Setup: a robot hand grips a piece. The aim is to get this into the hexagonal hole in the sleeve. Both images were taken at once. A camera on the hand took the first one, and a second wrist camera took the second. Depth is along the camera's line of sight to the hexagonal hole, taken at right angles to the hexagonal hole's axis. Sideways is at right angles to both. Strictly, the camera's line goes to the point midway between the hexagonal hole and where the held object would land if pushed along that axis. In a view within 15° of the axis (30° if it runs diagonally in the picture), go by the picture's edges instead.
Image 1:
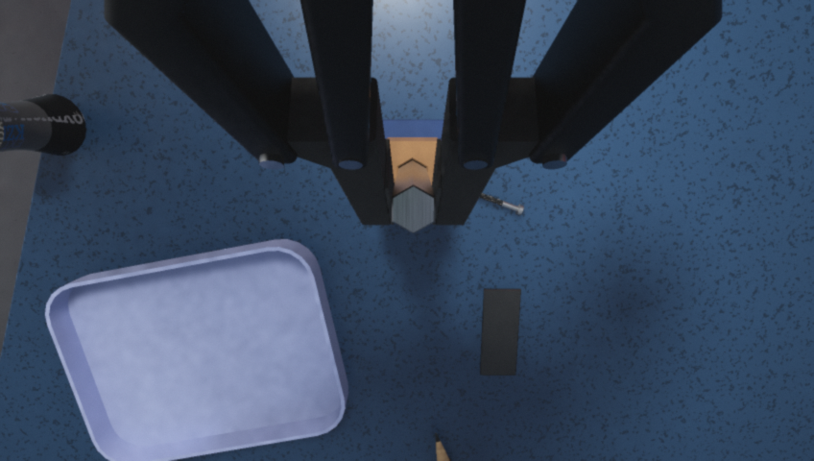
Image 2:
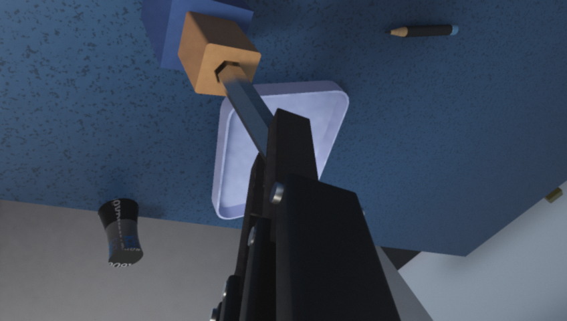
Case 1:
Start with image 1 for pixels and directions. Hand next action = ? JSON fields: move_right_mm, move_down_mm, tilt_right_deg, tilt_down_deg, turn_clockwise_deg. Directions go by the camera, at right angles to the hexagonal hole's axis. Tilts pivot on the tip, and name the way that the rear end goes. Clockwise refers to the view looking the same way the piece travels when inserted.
{"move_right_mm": -0.1, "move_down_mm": 0.0, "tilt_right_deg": 0, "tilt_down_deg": 0, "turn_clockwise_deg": 0}
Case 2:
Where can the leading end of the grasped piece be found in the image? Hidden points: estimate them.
(412, 176)
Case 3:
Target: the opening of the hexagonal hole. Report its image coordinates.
(412, 175)
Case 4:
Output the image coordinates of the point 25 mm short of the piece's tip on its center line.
(412, 184)
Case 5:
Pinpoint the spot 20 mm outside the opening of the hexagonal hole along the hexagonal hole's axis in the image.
(412, 181)
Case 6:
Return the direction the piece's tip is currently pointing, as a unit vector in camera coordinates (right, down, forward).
[-0.01, -0.22, 0.98]
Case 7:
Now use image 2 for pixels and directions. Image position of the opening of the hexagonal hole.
(228, 72)
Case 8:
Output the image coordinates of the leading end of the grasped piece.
(230, 76)
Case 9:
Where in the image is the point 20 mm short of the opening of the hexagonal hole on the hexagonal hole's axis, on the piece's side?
(242, 95)
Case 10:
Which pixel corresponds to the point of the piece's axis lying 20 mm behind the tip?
(244, 98)
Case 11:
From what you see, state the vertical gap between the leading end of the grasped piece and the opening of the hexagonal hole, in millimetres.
3
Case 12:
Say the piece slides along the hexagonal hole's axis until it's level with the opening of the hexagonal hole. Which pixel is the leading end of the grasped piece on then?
(228, 72)
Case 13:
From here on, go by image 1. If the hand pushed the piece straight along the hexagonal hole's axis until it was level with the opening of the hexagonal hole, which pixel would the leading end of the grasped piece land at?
(412, 175)
